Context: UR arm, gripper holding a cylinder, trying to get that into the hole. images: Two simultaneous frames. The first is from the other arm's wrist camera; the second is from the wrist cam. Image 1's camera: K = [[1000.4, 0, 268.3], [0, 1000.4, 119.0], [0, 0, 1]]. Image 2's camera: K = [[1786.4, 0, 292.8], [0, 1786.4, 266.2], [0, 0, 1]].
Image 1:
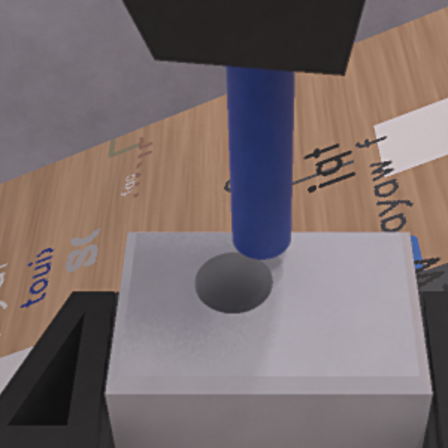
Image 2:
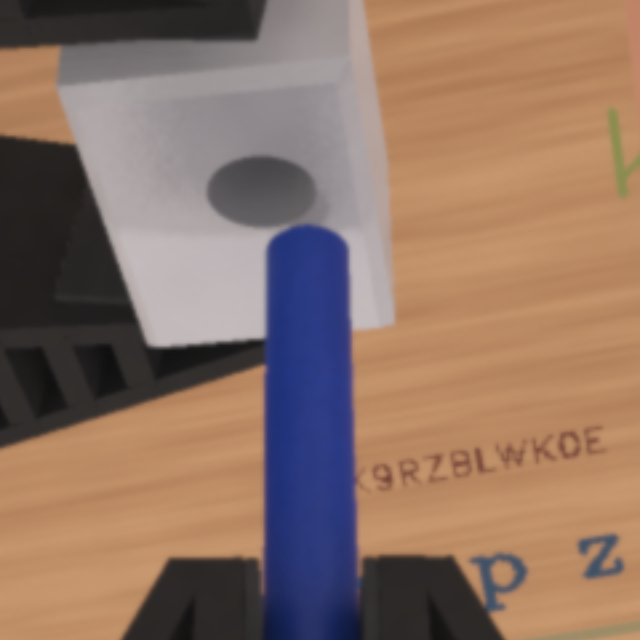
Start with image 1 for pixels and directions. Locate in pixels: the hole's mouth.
(233, 282)
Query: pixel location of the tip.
(261, 240)
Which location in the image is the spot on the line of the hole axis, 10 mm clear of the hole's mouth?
(231, 214)
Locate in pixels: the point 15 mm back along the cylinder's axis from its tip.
(261, 132)
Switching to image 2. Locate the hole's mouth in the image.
(261, 192)
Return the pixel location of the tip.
(307, 245)
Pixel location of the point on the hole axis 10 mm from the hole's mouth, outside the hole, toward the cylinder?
(260, 303)
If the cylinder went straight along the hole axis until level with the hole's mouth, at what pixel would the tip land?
(307, 213)
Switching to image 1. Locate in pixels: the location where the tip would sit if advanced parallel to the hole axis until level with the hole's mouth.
(261, 260)
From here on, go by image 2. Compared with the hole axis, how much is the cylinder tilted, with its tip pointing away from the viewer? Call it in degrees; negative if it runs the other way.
0
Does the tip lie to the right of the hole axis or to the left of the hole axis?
right
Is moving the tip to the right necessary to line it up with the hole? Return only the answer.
no
